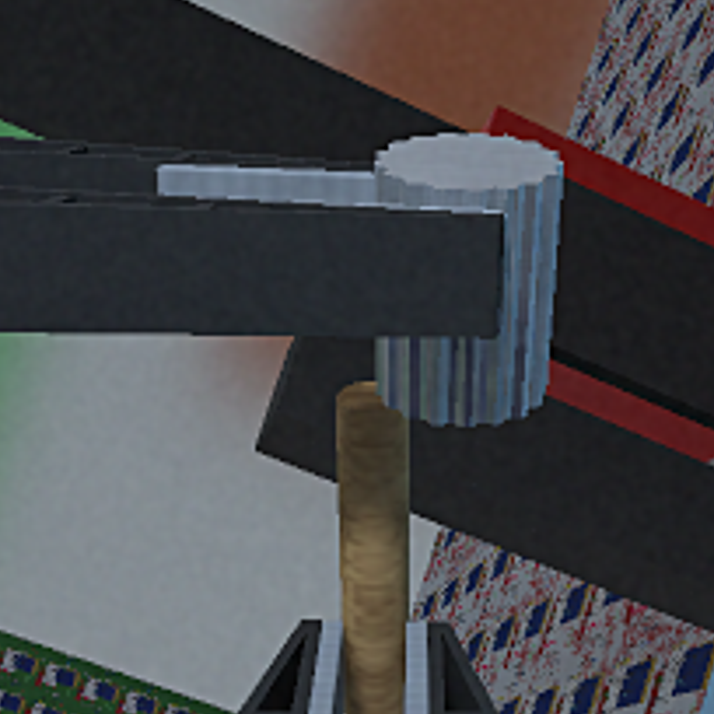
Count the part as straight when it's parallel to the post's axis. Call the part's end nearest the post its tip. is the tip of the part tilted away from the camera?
yes

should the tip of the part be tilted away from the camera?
no

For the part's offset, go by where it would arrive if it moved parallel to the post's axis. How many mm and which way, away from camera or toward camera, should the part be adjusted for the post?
2.3 mm away from the camera.

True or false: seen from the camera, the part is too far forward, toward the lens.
True

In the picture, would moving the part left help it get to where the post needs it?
Yes

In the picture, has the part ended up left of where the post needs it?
No
